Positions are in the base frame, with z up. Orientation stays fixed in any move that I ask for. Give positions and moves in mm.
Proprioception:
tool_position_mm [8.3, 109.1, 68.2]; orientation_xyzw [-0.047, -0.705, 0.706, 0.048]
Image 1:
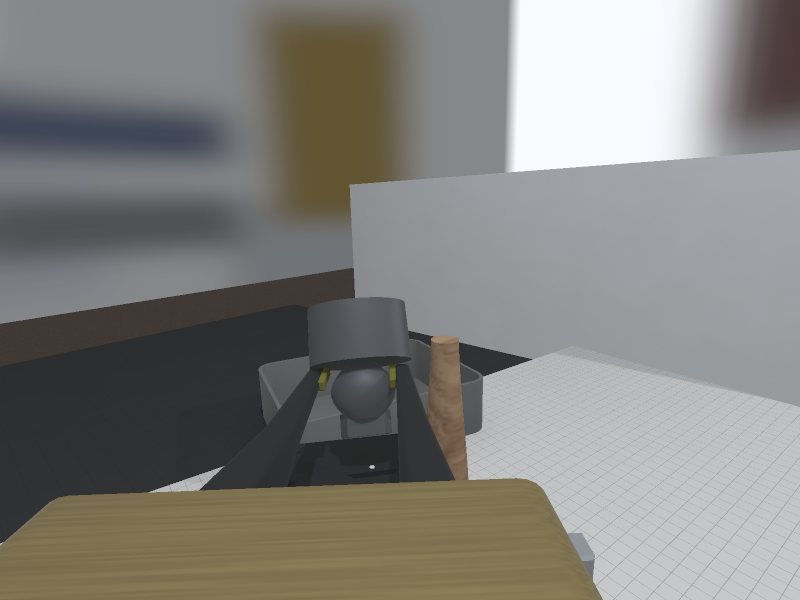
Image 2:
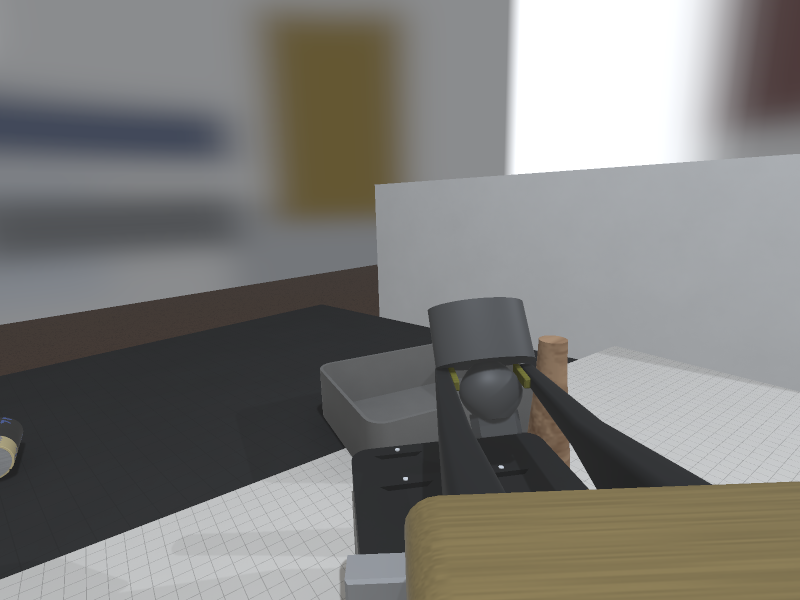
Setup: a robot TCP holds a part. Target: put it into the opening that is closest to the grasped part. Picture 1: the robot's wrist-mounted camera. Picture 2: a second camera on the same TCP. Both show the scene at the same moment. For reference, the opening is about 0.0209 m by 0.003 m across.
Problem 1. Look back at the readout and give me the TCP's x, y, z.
[8.3, 109.1, 68.2]

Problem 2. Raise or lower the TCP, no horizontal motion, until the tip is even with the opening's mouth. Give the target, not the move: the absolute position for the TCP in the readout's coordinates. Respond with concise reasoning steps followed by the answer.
Now at [8.3, 109.1, 68.2]
Move by [0.0, 0.0, -14.4]
x: 8.3 + 0.0 = 8.3
y: 109.1 + 0.0 = 109.1
z: 68.2 - 14.4 = 53.8
Answer: [8.3, 109.1, 53.8]

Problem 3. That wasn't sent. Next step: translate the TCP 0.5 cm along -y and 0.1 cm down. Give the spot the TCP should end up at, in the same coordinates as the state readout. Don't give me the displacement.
[8.3, 104.1, 67.2]
